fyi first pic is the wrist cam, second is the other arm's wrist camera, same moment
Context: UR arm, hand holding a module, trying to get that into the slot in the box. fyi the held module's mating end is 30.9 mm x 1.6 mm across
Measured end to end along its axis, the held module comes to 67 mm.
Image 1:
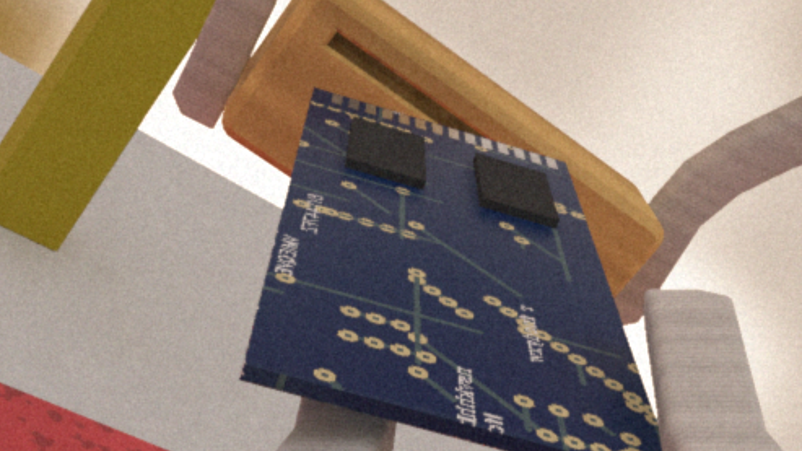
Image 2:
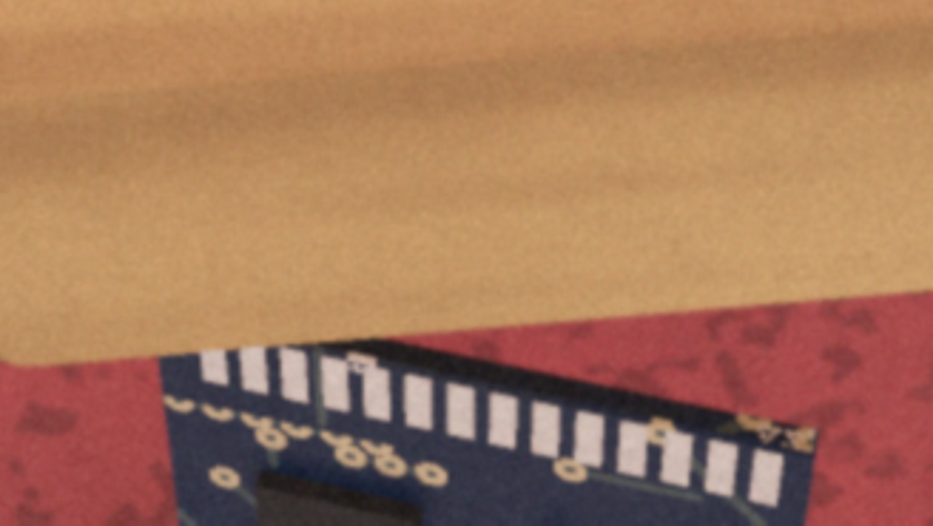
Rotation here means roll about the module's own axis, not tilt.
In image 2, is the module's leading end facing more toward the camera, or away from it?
Toward
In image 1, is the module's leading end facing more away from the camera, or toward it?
Away
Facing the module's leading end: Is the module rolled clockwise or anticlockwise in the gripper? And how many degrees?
20° anticlockwise
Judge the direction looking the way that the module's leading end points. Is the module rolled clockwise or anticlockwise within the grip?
Clockwise
